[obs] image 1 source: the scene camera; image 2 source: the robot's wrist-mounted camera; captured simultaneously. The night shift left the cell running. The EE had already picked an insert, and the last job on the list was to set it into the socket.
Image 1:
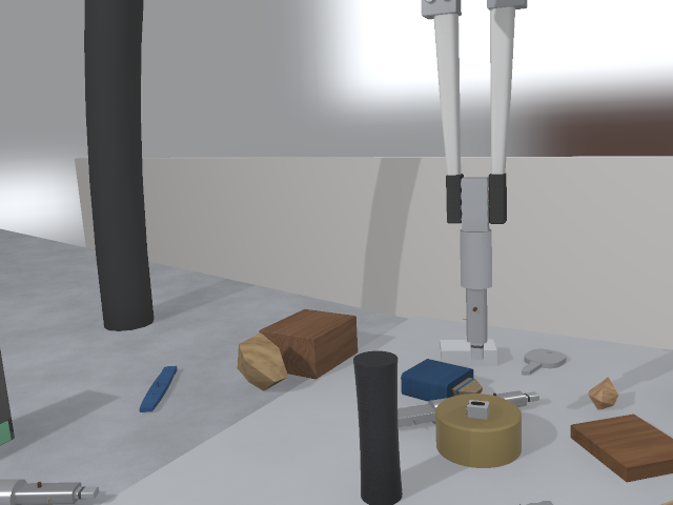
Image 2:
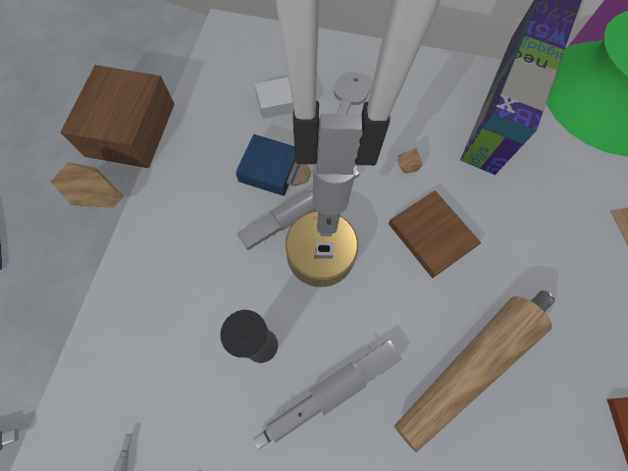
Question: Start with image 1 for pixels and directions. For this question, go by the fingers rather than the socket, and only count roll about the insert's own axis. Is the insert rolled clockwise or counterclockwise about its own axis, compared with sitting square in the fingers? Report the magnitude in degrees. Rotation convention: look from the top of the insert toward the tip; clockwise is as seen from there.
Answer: 0°
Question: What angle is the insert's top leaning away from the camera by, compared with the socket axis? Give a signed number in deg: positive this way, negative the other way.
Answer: 0
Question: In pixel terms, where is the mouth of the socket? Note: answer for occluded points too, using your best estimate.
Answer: (477, 403)
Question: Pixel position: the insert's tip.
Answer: (477, 358)
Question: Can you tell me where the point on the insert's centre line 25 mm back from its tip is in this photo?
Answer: (476, 313)
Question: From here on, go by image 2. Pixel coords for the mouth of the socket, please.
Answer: (324, 248)
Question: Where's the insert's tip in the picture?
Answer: (326, 233)
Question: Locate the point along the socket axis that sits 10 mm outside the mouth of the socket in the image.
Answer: (324, 243)
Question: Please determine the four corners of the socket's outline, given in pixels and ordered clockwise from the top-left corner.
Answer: (318, 245), (329, 245), (329, 251), (318, 251)
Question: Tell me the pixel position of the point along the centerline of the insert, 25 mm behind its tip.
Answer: (328, 215)
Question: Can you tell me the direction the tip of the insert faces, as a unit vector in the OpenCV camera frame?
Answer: [-0.02, 0.35, 0.94]
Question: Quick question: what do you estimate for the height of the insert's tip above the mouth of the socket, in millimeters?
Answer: 25.6
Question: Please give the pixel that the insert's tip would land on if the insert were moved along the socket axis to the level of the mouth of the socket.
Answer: (324, 248)
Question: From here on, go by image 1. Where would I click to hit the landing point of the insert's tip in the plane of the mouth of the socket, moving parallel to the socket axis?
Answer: (477, 403)
